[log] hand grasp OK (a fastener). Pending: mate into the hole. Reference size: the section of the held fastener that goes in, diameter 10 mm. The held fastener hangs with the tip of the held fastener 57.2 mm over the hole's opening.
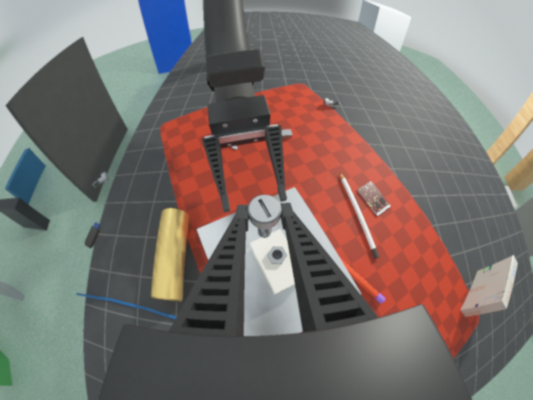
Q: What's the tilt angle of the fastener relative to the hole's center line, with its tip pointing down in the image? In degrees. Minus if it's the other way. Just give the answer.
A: 2
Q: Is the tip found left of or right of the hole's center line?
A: left
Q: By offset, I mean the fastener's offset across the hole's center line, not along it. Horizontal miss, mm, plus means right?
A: -12 mm
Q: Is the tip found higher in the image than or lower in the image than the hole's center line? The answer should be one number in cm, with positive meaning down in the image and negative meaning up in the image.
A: -0.1
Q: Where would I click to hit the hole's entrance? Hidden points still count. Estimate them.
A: (277, 254)
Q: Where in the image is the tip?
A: (264, 232)
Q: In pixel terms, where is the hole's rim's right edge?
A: (282, 254)
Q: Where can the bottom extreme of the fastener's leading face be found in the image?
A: (264, 238)
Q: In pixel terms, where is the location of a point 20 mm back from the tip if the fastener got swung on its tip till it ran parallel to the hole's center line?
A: (264, 220)
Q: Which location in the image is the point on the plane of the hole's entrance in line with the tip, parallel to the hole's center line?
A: (264, 253)
